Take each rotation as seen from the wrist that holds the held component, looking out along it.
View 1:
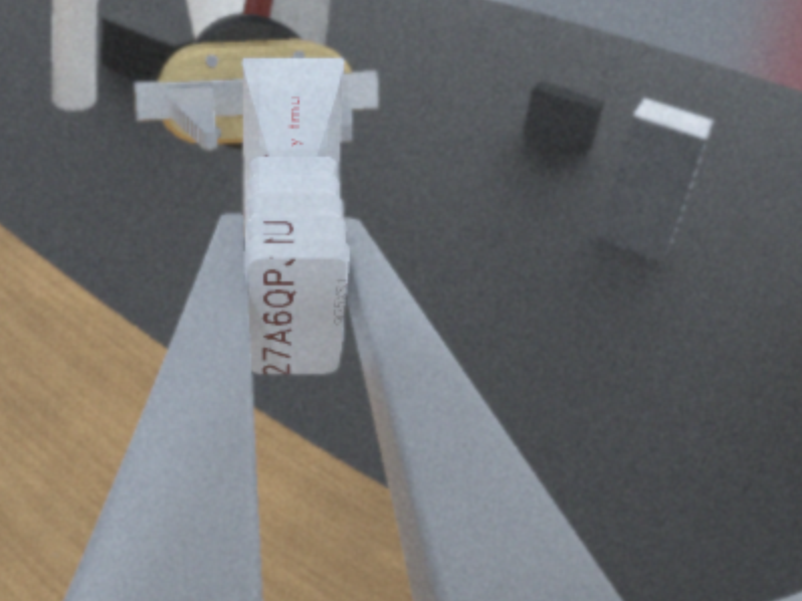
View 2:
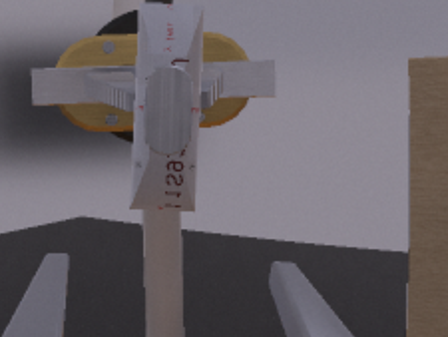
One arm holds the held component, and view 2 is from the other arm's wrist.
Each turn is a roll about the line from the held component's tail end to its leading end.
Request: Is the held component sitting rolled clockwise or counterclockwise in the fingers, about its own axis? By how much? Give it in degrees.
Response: Counterclockwise, 5°
